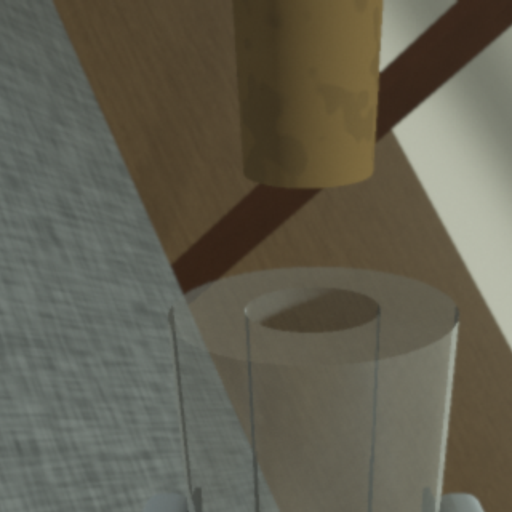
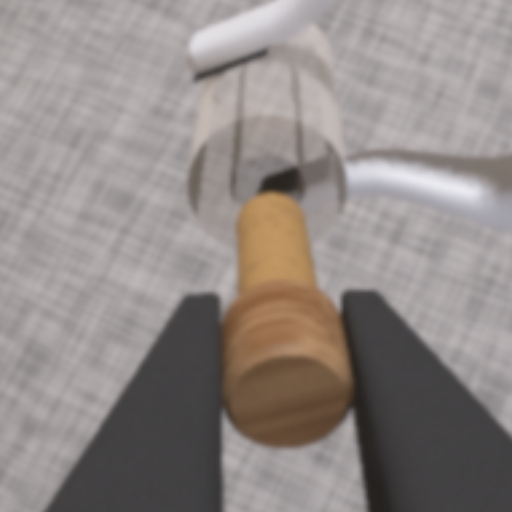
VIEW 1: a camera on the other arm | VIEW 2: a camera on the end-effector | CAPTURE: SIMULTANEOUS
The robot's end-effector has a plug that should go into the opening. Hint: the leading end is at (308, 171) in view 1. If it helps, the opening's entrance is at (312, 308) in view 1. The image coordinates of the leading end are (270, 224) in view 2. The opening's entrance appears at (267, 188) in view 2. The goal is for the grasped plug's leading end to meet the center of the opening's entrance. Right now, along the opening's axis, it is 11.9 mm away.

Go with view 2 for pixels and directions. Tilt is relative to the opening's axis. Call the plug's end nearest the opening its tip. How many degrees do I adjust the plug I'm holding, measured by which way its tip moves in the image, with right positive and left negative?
3.0°

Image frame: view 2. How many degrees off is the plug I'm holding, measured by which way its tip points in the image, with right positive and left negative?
-3.0°

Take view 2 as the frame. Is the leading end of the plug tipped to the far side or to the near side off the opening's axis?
Far side

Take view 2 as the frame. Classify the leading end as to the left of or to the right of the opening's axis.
Right
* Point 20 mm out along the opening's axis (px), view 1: (311, 58)
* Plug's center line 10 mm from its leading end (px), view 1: (307, 31)
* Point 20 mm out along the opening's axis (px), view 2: (266, 250)
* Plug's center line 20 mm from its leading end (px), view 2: (277, 290)
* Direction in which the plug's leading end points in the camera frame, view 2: [0.00, -0.40, 0.91]
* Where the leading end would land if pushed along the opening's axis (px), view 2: (271, 188)
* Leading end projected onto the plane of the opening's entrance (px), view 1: (309, 310)

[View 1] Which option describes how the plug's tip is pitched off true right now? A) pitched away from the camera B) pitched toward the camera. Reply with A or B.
A
